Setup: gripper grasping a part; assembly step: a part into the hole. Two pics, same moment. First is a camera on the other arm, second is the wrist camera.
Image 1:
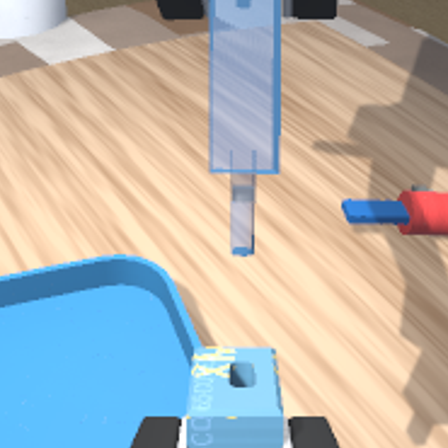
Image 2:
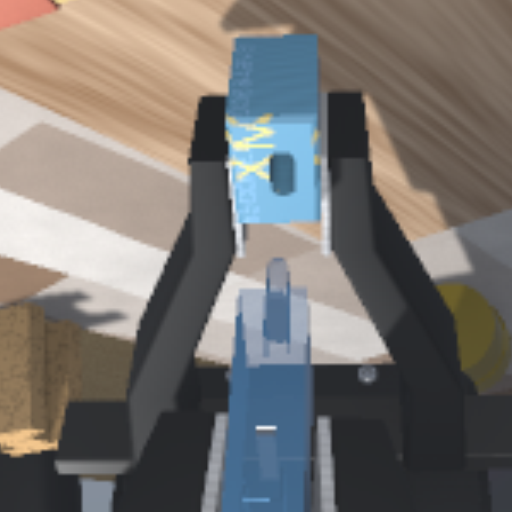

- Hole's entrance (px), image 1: [242, 374]
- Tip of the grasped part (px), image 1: [242, 251]
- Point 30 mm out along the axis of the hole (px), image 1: [243, 184]
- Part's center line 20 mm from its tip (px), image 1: [243, 110]
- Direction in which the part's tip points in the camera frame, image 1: [-0.01, 0.93, 0.37]
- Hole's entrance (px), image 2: [282, 174]
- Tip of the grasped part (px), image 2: [279, 279]
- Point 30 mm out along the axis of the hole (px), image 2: [277, 316]
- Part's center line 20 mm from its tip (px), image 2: [274, 376]
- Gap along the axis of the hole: 20.8 mm
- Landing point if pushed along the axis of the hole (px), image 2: [282, 185]
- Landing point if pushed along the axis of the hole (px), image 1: [241, 381]

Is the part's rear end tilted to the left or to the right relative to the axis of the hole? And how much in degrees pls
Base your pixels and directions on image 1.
0 deg

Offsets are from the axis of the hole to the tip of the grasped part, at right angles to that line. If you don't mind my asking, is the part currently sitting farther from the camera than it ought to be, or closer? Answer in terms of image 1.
closer

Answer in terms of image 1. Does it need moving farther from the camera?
Yes.

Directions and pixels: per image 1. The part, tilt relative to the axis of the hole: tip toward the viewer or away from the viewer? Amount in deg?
7 deg toward

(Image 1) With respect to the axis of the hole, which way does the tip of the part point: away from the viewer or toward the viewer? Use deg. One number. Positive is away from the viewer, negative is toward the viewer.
-7

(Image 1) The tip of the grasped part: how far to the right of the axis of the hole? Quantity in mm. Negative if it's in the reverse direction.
-0.1
